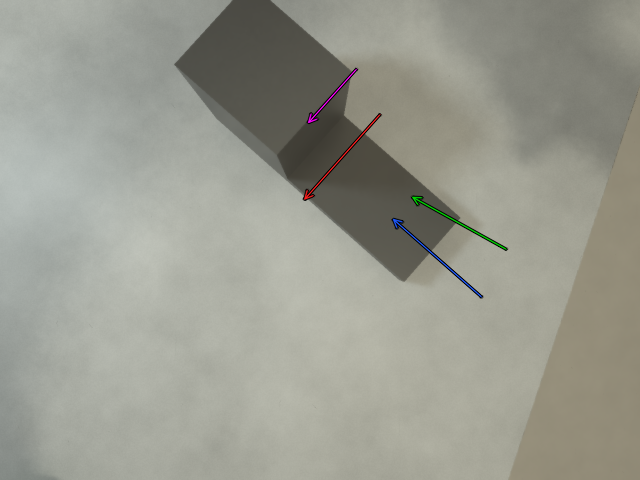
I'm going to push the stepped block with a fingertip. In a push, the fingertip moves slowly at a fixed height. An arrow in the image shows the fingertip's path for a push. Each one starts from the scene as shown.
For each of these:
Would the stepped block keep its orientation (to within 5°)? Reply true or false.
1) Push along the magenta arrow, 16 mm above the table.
true
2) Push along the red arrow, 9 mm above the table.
false
